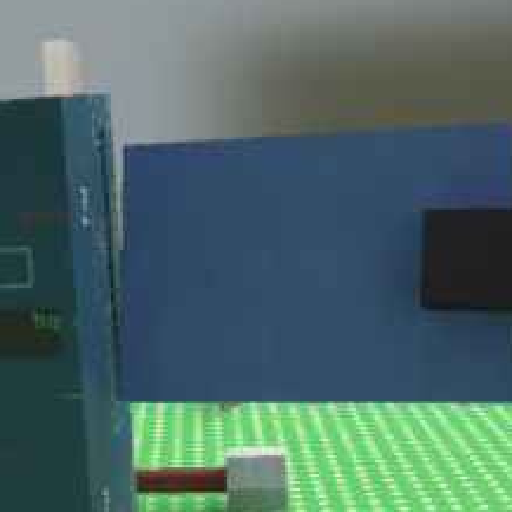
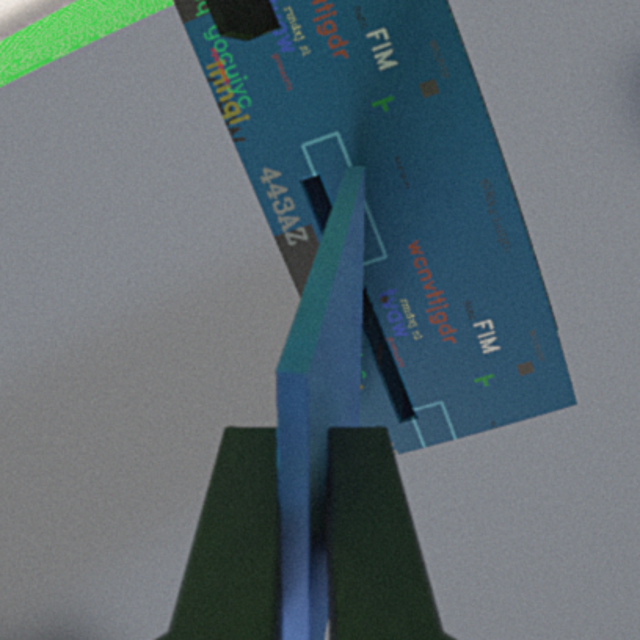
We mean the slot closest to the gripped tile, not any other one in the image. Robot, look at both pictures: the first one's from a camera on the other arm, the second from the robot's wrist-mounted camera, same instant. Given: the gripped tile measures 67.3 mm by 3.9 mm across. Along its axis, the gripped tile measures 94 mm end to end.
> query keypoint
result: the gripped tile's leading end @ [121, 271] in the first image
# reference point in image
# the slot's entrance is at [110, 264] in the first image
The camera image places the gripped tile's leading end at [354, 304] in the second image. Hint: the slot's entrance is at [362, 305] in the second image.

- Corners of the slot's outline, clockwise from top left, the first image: [99, 133], [103, 132], [121, 392], [118, 396]
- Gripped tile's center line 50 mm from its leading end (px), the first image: [323, 265]
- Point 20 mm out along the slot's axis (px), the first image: [189, 261]
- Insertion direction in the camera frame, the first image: [-0.95, 0.05, 0.31]
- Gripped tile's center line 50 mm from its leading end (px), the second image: [330, 415]
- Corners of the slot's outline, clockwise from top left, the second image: [301, 180], [319, 174], [416, 417], [400, 421]
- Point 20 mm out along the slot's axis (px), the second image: [355, 344]
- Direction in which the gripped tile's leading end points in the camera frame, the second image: [0.14, -0.34, 0.93]
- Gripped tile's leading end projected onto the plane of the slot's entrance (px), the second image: [355, 299]
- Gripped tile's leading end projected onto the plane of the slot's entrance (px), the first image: [112, 272]
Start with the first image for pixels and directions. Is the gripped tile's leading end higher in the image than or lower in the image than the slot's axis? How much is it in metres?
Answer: Lower, 0.0019 m
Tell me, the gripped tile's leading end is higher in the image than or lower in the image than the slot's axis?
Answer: Lower
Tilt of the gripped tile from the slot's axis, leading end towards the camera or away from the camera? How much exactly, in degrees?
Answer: Away, 0.6°
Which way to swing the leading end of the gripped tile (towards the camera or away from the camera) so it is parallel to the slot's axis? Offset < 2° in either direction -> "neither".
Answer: neither
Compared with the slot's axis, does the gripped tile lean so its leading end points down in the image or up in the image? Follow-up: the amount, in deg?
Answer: Up, 0.7°
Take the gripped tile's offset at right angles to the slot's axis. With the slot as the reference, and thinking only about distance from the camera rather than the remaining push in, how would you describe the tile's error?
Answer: Further from the camera than the target
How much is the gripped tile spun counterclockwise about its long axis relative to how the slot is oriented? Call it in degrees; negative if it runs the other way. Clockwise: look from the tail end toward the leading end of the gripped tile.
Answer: -21.7
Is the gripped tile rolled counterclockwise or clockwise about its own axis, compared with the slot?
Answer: Clockwise
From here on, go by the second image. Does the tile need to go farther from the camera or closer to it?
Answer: Farther from the camera, by 1.2 mm.
